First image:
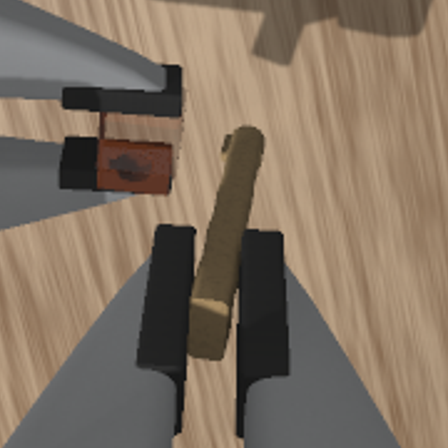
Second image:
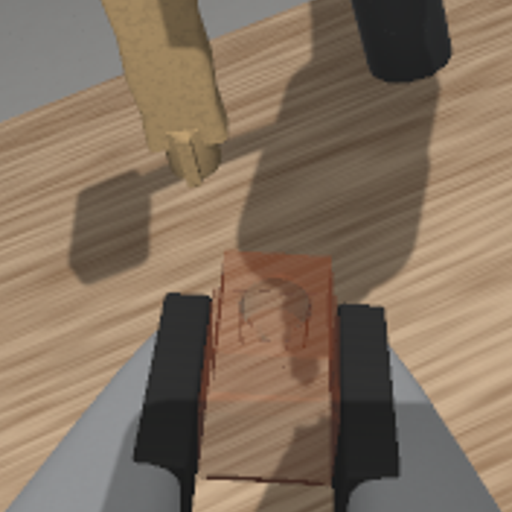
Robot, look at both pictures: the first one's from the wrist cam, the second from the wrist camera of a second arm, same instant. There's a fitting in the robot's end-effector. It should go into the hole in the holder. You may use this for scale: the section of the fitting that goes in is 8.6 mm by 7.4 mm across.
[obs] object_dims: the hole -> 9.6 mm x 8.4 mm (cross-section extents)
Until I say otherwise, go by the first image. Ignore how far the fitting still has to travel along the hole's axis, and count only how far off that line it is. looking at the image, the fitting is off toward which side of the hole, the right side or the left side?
the right side
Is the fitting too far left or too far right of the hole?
right
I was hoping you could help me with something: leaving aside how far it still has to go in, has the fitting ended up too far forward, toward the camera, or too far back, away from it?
forward
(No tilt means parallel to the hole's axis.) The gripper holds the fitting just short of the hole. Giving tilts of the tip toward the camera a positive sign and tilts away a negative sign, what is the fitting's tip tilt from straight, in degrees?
-11°
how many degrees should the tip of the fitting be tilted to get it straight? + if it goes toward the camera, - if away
+11°
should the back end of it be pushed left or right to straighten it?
right
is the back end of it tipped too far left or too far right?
left
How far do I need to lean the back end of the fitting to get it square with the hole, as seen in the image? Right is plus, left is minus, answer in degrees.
7°
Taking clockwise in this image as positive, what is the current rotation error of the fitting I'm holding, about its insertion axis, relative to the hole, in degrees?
-5°
